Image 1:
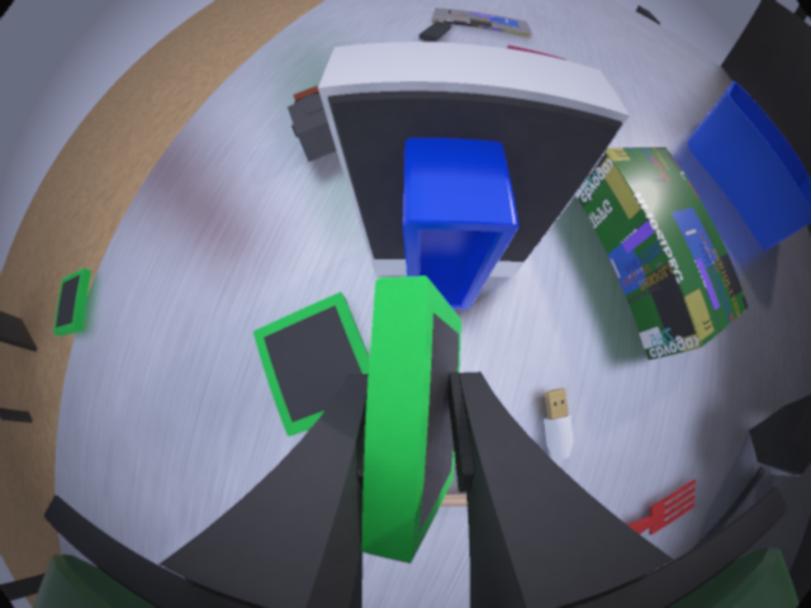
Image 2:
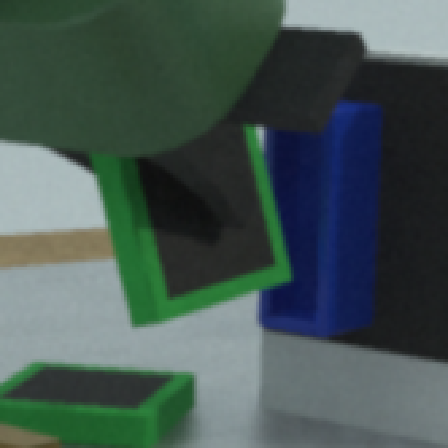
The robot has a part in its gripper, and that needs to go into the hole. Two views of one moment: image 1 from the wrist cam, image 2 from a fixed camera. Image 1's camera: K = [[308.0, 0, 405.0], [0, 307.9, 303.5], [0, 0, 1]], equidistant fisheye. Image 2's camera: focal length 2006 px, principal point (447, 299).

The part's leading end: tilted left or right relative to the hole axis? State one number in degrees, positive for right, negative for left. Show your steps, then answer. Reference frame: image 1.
Leading end at (431, 303)
30 mm back along its center line: (424, 436)
If it were straight, that would be at (430, 439)
The difference has a component of 6.4 px left
At about 4.6 px/mm, that's 6.4 / 4.6 = 1.4 mm
Its tail end leans asin(1.4 / 30) = 3° that way, so its leading end points right
Answer: 3
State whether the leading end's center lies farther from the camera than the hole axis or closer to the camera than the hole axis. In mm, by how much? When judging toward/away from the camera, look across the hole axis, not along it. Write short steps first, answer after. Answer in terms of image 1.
Image 1: leading end at (431, 303), hole at (447, 280)
Image 2: leading end at (259, 192), hole at (294, 220)
Let g be the gap along the axis, d the offset away from image 1's camera, and s the offset to the right in image 1
s ≈ -4.1 mm
In image 1 it looks 5.2 mm out along the axis: 0.94 g + 0.35 d + 0.01 s = 5.2
In image 2 it looks -8.0 mm across the axis (down is positive): 0.99 d + 0.17 s = -8.0
Solving: g = 8.3 mm, d = -7.4 mm
Answer: Closer, 7.4 mm
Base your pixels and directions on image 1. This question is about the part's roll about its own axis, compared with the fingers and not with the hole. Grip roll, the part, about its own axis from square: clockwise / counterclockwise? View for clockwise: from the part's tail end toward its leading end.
Counterclockwise
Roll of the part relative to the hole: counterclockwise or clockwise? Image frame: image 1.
Counterclockwise
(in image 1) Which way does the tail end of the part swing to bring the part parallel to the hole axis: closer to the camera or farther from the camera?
Closer
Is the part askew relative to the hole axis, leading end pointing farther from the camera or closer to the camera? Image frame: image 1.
Closer
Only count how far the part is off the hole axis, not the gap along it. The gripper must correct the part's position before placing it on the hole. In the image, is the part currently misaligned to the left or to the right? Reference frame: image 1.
To the left
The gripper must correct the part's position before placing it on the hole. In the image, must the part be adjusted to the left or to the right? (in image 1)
To the right
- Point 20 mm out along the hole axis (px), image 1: (448, 358)
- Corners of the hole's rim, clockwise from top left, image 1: (421, 231), (499, 233), (461, 307), (418, 306)
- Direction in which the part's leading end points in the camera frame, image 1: [0.05, -0.98, 0.19]
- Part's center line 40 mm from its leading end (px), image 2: (148, 223)
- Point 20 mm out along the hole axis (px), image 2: (244, 228)
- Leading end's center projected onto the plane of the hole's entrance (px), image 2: (279, 190)
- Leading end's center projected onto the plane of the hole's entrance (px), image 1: (430, 269)
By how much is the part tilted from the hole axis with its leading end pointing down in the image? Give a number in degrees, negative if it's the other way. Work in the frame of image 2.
-5
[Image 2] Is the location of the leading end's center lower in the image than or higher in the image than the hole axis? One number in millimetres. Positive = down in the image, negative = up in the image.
-7.9
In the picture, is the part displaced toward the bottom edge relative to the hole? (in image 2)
No
